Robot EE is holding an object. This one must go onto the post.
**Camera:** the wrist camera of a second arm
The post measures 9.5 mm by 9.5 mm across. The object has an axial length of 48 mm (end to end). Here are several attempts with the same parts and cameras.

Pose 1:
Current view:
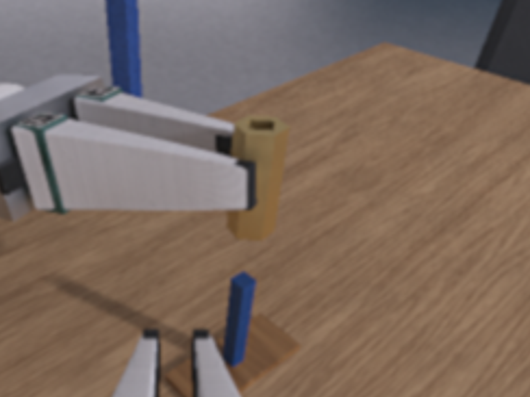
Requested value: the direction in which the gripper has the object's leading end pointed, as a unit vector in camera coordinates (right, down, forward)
[0.00, 0.76, 0.64]

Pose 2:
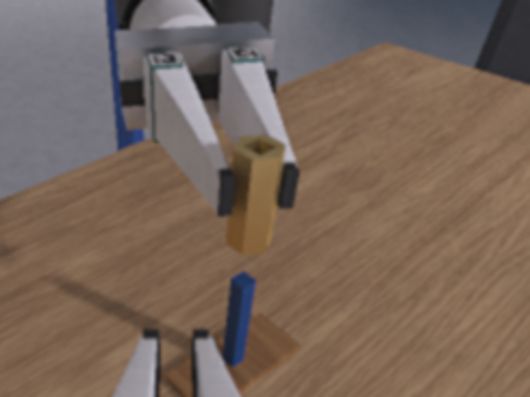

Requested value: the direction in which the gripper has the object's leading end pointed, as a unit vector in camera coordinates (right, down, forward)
[0.01, 0.71, 0.70]

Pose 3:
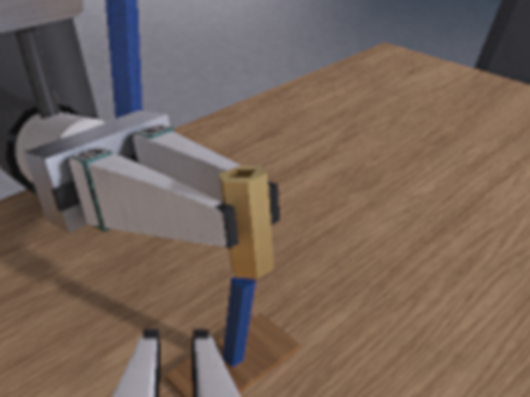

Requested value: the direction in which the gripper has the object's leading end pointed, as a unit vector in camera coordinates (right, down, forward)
[0.17, 0.83, 0.54]

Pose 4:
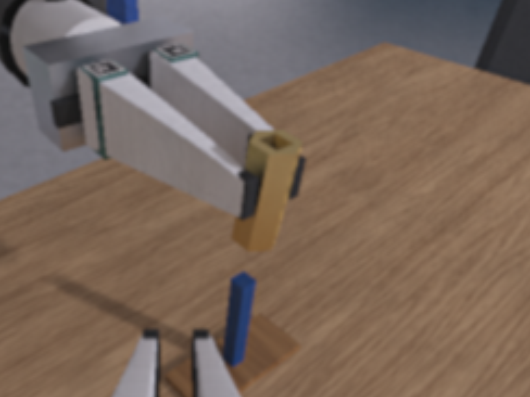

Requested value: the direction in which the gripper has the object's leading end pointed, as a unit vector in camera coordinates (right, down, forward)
[-0.07, 0.70, 0.71]

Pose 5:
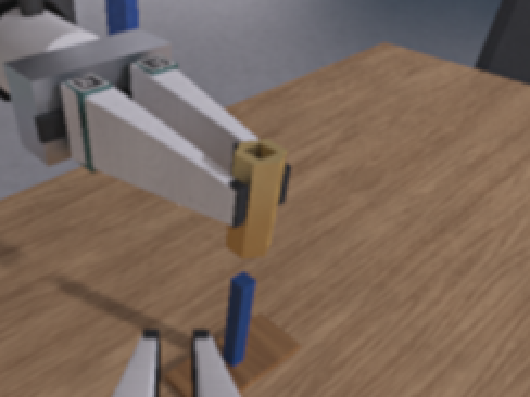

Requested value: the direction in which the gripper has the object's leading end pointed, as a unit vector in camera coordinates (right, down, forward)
[0.00, 0.71, 0.70]

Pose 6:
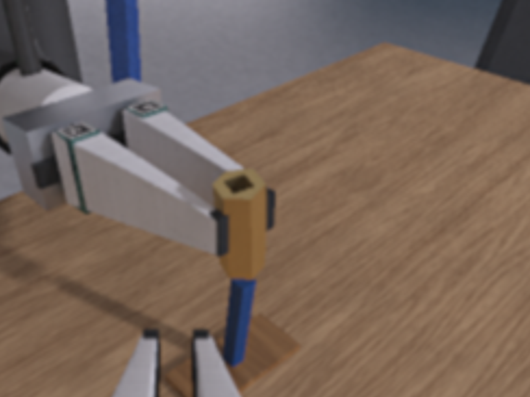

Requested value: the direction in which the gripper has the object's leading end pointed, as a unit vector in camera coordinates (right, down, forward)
[0.13, 0.64, 0.76]

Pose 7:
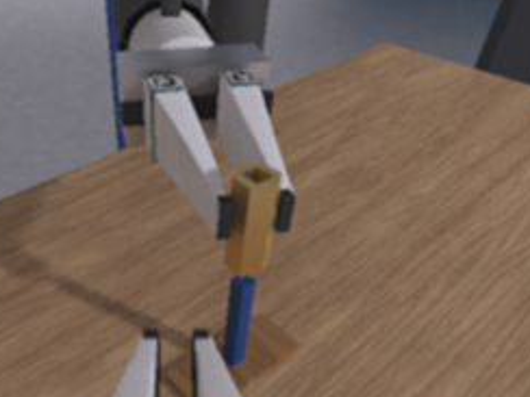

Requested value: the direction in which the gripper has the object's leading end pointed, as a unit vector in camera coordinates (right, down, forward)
[-0.01, 0.71, 0.70]

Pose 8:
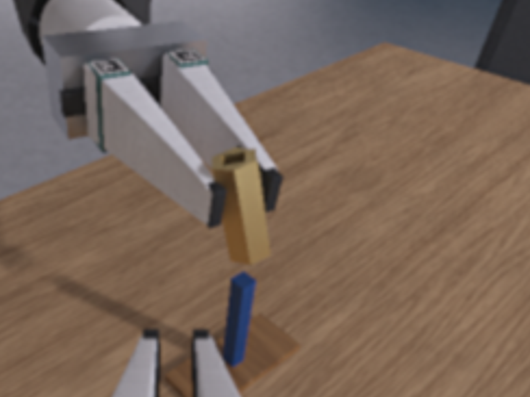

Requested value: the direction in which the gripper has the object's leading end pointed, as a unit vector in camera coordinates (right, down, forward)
[0.23, 0.76, 0.61]
